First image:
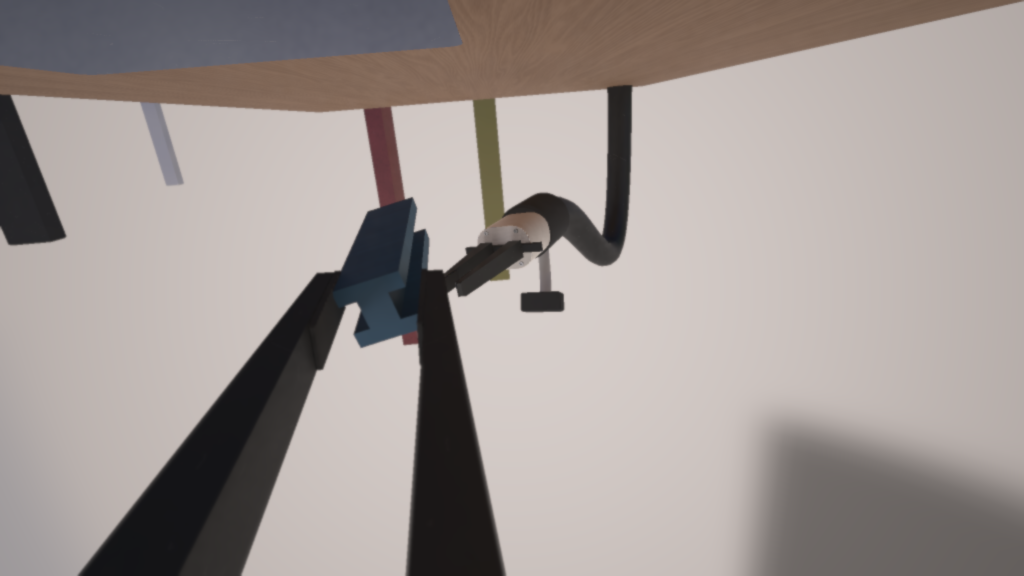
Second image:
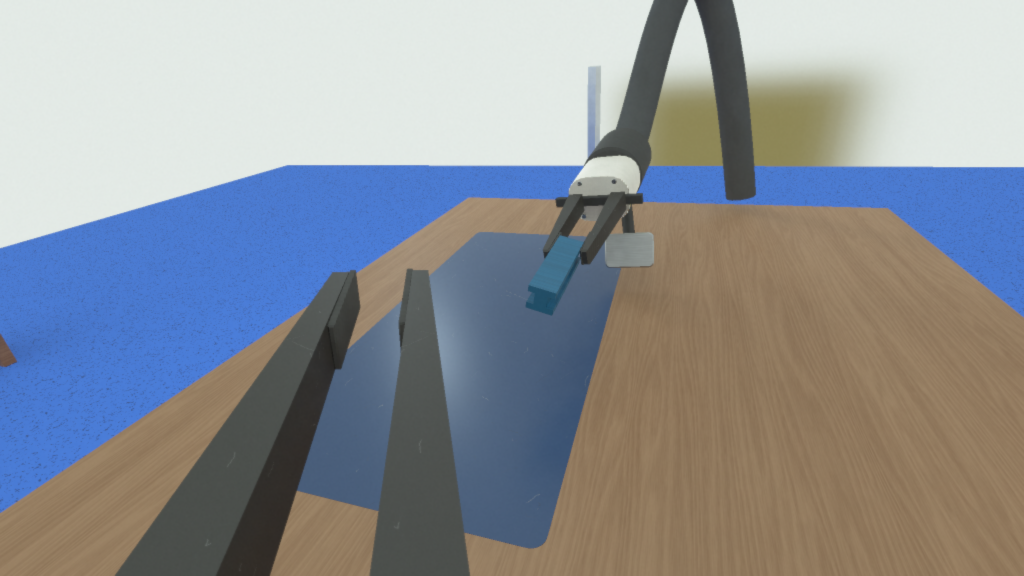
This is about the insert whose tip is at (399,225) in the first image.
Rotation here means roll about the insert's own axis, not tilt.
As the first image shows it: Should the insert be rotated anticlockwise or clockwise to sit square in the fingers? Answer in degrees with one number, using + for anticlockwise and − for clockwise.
-18
